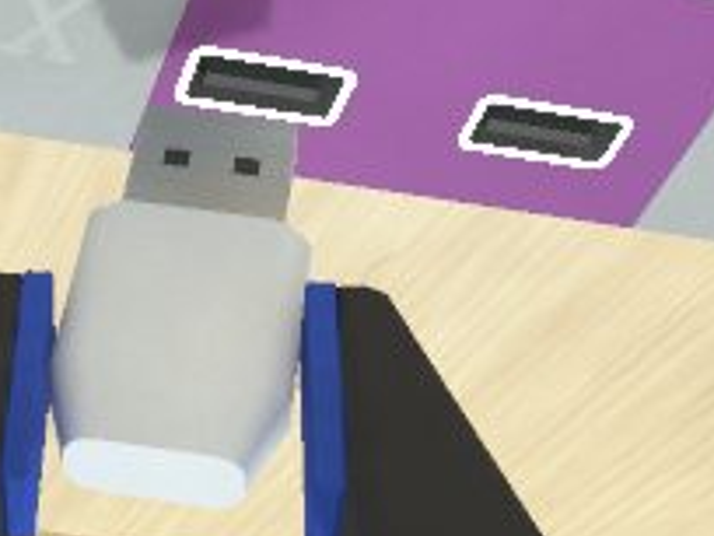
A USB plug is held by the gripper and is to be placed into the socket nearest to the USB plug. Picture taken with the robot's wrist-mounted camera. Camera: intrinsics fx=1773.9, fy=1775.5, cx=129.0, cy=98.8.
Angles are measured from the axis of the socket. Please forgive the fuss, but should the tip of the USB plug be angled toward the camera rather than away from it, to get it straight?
Yes

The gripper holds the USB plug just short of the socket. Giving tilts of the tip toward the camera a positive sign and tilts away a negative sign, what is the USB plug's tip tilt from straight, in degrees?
-5°

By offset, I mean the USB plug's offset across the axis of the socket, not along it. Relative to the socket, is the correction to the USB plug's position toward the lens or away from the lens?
Away from the lens

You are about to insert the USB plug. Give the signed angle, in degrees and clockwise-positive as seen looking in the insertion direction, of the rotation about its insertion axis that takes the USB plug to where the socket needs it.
+15°

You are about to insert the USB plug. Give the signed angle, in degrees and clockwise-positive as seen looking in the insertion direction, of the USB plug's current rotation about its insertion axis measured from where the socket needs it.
-15°

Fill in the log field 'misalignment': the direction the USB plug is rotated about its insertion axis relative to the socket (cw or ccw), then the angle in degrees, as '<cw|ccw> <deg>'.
ccw 15

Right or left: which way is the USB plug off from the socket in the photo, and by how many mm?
Left, 4.0 mm

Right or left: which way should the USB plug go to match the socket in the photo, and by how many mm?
Right, 4.0 mm

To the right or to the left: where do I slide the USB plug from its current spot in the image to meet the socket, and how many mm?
To the right, 4.0 mm

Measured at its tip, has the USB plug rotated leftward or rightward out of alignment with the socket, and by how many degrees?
Rightward, 12°

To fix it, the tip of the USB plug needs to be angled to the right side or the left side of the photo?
It needs to be angled to the left side.
